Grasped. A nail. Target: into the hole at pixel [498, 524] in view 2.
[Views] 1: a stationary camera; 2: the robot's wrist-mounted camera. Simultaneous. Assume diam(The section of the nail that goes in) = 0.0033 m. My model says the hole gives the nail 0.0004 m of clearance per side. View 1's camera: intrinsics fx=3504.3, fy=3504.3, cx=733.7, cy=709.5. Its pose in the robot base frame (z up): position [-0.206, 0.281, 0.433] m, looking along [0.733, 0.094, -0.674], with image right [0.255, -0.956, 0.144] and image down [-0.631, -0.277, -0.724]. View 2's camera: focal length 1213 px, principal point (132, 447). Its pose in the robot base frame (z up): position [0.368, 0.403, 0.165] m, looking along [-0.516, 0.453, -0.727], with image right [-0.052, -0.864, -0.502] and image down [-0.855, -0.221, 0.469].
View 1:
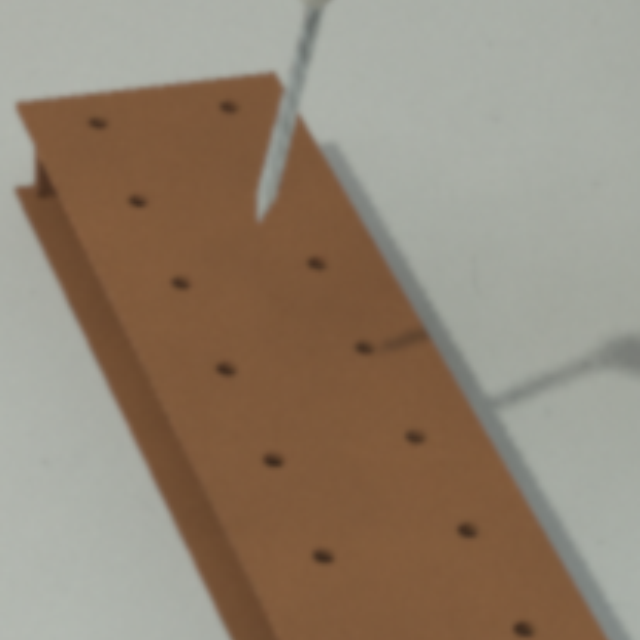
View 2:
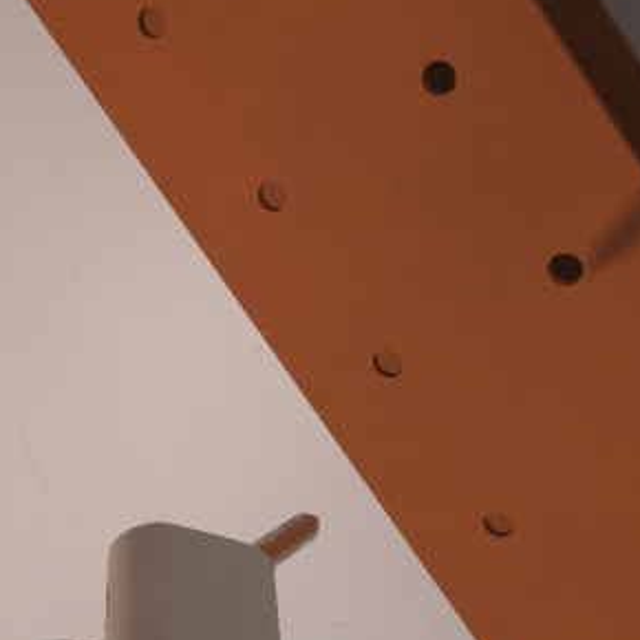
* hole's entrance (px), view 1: (274, 459)
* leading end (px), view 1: (259, 220)
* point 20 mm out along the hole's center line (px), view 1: (280, 373)
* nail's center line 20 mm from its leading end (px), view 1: (287, 115)
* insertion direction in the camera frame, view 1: [-0.14, 0.72, 0.67]
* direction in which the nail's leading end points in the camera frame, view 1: [-0.29, 0.88, 0.37]
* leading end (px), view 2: (317, 518)
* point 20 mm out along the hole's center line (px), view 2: (454, 606)
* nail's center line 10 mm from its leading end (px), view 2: (289, 537)
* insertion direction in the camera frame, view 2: [0.50, -0.47, 0.73]
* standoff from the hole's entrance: 36.4 mm
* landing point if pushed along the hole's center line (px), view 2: (423, 380)
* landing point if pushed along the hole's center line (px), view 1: (249, 380)
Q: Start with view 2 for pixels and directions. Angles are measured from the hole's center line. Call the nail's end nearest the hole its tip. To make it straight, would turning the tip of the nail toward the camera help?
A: Yes
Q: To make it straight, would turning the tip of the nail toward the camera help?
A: Yes
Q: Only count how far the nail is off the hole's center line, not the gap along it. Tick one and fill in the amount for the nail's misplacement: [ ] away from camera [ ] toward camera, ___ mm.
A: Toward camera, 13.9 mm
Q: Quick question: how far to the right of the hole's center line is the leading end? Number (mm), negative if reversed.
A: -18.9
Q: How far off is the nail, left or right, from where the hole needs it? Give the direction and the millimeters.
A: 18.9 mm left
